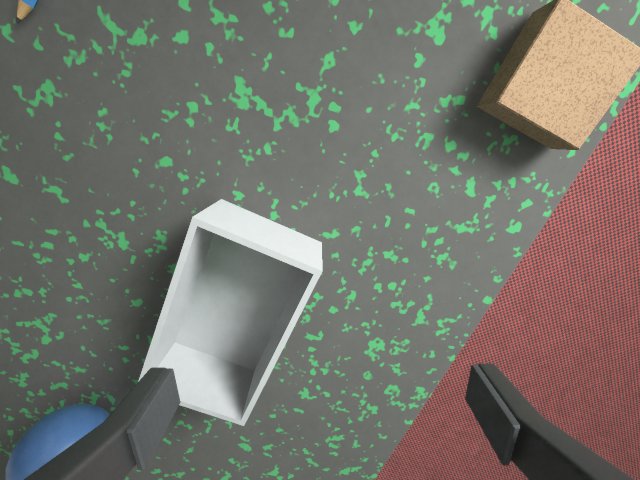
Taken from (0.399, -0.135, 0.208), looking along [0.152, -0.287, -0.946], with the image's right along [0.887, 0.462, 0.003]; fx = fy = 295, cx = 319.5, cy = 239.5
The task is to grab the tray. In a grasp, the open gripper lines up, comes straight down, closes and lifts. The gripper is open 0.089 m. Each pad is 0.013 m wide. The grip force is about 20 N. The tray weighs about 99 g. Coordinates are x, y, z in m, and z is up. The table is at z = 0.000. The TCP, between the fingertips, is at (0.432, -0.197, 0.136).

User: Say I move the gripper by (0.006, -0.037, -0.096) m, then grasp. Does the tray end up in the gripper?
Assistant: Yes

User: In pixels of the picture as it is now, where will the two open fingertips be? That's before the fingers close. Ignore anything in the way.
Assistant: (234, 311) and (370, 309)

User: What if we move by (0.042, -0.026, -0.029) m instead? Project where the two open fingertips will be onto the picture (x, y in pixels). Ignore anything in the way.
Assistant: (278, 409) and (477, 407)

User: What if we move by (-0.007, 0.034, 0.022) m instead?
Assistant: (147, 338) and (594, 333)
